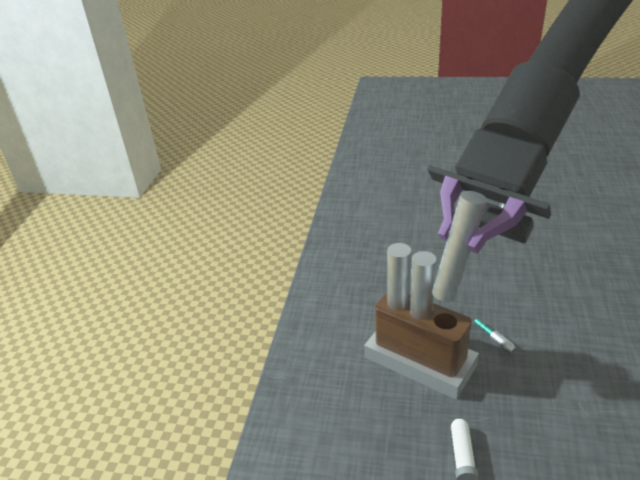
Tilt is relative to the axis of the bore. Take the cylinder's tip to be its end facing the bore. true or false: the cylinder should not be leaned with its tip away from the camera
false
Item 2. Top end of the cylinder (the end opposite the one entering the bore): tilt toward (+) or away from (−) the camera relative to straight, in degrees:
-7°
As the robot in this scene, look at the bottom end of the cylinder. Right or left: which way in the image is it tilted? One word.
left
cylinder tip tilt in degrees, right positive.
-10
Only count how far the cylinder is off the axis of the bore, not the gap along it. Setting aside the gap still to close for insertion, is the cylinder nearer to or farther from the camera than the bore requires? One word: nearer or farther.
nearer
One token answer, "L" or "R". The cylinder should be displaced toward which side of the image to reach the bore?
R
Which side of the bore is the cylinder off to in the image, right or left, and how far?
Left, 3.7 mm
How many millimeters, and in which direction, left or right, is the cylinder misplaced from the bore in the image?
3.7 mm, left
